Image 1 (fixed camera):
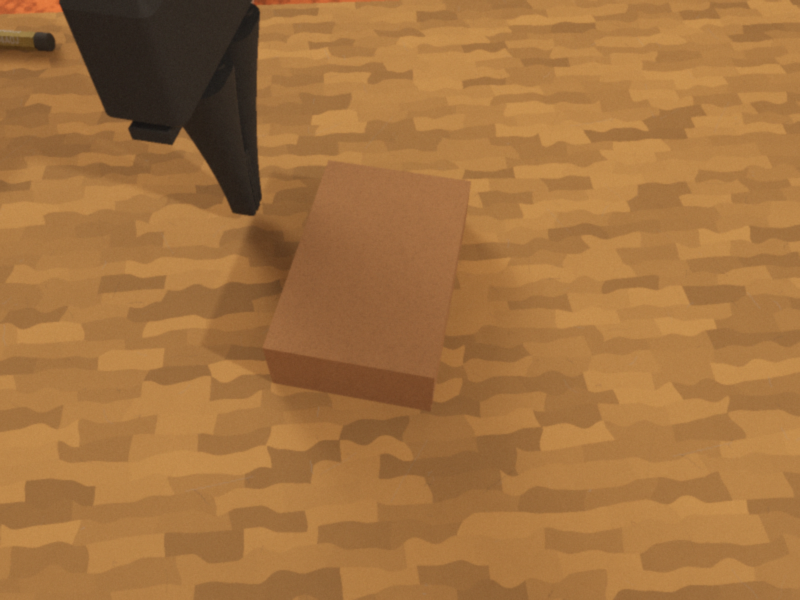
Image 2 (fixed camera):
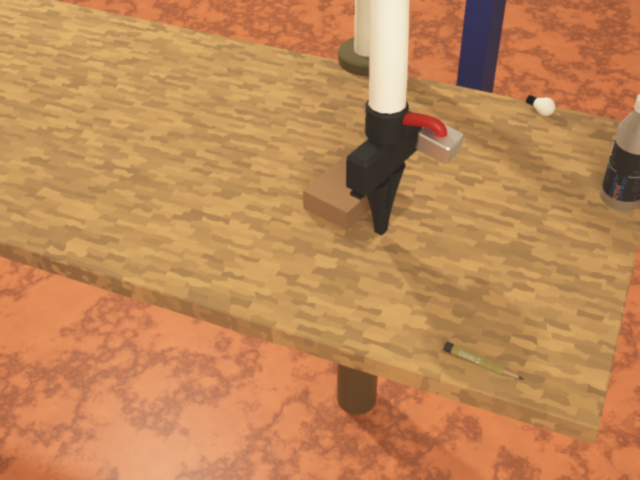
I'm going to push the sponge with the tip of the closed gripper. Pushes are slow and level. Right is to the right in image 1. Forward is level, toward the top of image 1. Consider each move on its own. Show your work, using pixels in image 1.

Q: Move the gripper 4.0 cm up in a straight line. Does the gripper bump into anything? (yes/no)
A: Path of the gripper's tip: [247, 206] to [232, 146]
Height above the table: 0.7 cm to 4.8 cm
Nothing is in the way.
Answer: no

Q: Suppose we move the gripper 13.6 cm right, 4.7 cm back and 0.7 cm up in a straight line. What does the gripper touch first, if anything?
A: Path of the gripper's tip: [247, 206] to [531, 275]
Height above the table: 0.7 cm to 1.5 cm
After 3.3 cm, a finger hits the sponge at [315, 199].
Answer: The sponge

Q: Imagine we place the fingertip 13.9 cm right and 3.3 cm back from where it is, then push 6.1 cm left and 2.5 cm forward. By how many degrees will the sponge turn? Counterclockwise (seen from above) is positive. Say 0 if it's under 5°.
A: Center of mass: [376, 277]
Path: [530, 260] to [402, 219]
Looking along the push, its line passes 4.3 cm right of the center of mass.
Pushing on the right turns it counterclockwise.
Answer: 27
